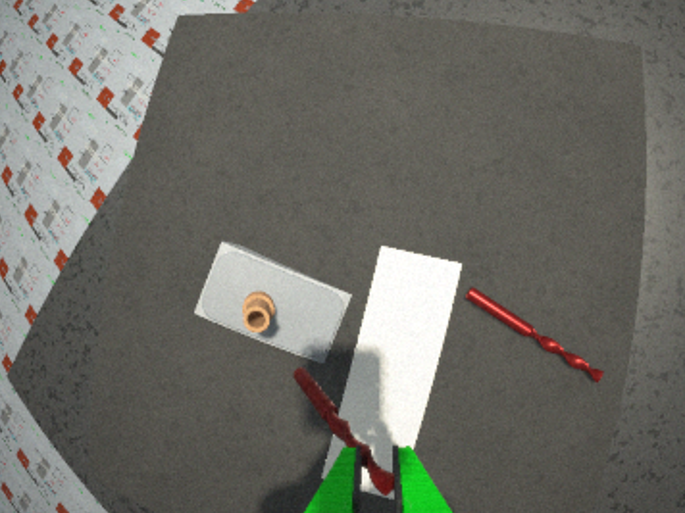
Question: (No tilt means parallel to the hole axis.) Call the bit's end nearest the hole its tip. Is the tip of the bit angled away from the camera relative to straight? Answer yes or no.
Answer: no
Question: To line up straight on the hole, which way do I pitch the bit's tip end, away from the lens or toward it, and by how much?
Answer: Away from the lens, 6°
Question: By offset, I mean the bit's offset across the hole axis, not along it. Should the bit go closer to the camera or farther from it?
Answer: Closer
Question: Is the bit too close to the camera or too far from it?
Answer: Too far
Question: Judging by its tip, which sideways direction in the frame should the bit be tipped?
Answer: Right
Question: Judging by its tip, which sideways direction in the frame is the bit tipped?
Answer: Left
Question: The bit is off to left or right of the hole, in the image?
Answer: Right
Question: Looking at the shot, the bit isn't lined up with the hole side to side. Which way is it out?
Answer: Right
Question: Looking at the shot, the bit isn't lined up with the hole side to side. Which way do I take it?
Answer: Left
